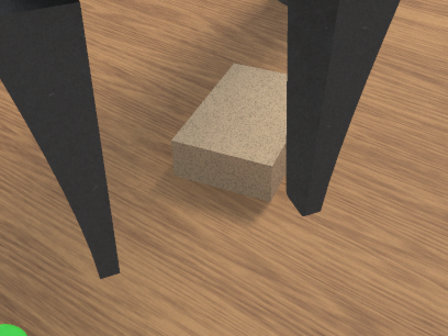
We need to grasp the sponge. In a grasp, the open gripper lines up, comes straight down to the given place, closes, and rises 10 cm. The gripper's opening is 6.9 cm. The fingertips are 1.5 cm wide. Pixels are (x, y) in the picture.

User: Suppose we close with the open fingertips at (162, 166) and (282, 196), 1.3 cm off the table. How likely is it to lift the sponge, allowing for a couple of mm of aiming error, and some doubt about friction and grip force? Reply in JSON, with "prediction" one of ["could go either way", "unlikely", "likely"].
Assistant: {"prediction": "could go either way"}
